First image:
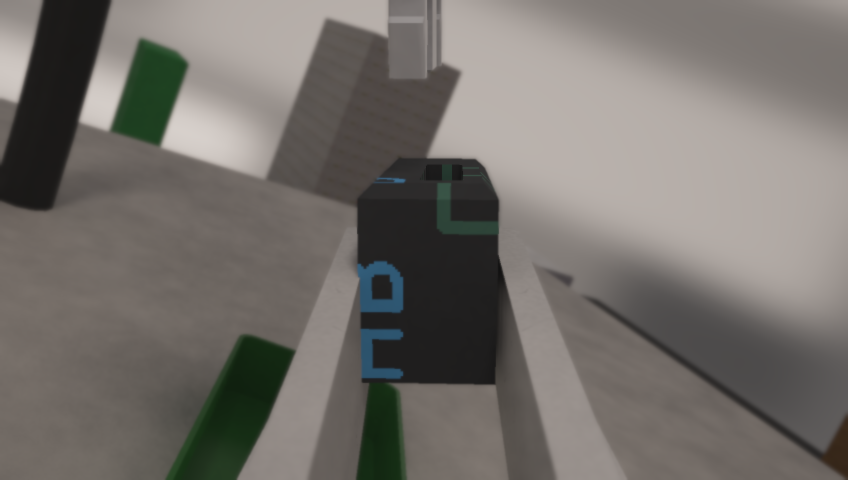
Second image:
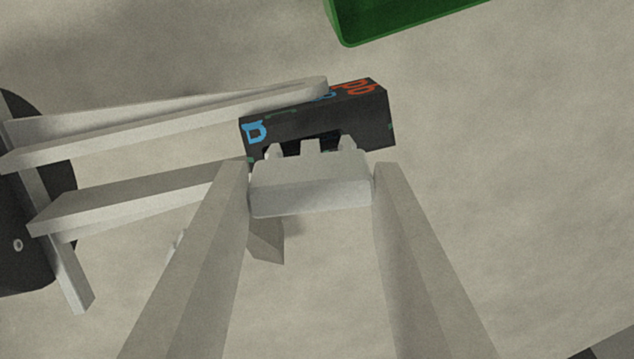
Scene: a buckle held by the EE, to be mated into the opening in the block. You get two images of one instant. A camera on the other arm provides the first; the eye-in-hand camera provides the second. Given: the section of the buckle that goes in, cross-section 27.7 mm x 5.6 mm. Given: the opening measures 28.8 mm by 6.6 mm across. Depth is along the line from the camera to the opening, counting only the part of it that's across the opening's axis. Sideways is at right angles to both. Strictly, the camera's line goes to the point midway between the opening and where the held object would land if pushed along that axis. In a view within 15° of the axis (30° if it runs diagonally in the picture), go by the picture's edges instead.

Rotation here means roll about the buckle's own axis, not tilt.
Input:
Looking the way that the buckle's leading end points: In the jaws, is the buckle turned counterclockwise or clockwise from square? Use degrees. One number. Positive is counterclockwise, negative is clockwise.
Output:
8
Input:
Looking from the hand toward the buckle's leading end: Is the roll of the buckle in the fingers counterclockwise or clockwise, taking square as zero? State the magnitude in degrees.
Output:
counterclockwise, 8 degrees
